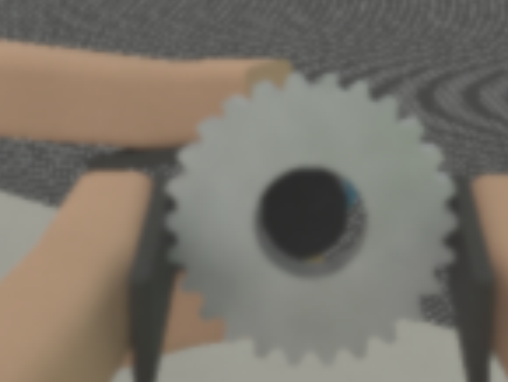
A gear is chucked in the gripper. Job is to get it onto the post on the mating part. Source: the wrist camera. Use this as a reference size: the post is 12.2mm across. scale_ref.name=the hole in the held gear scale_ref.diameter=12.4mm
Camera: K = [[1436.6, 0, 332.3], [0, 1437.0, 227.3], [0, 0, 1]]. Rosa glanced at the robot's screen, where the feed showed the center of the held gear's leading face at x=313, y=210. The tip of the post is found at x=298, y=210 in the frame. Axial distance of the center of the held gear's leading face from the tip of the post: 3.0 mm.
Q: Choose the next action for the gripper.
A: Shift the gear 1.8 mm left. Then slide it straight on.
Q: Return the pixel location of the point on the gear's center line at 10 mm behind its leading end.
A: x=311, y=220
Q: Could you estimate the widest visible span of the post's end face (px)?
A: 102 px
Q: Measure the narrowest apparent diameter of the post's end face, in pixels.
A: 100 px
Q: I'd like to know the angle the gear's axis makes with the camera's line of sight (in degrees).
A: 7 degrees
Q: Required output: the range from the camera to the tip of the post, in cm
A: 17.1 cm
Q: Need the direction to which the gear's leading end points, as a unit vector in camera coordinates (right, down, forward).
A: [0.01, -0.12, 0.99]
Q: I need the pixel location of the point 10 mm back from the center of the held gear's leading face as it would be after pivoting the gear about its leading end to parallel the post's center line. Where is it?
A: x=313, y=222
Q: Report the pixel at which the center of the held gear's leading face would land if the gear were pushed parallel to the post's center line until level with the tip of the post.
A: x=313, y=206
